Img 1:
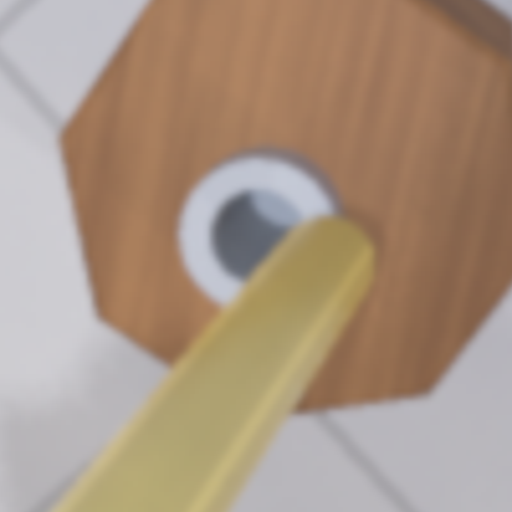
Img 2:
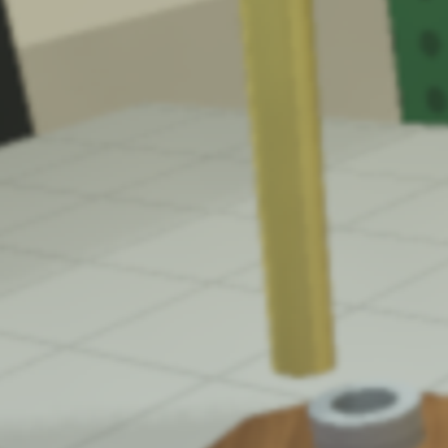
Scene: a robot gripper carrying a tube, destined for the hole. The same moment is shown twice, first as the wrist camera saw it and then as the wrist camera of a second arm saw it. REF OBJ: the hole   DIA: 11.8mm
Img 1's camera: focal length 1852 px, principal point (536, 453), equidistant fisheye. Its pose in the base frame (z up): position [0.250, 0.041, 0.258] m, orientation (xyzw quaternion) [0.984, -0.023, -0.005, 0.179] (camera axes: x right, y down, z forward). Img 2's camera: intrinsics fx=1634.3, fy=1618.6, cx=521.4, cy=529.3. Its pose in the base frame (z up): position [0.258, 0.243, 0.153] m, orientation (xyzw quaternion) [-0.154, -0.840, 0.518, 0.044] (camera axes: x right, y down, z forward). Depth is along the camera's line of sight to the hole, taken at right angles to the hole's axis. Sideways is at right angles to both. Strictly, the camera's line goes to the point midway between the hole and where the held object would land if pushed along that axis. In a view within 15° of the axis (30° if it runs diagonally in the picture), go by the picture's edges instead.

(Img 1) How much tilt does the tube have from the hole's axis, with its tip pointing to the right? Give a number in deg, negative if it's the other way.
3.9
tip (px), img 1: (327, 262)
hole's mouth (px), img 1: (258, 237)
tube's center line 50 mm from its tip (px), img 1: (223, 404)
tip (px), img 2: (304, 366)
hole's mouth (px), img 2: (364, 401)
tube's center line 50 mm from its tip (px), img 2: (280, 58)
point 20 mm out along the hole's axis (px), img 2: (348, 288)
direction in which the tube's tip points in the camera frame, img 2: [0.01, 0.89, 0.45]
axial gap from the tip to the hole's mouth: 8 mm
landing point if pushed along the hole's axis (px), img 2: (310, 408)
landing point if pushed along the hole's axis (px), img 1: (334, 245)
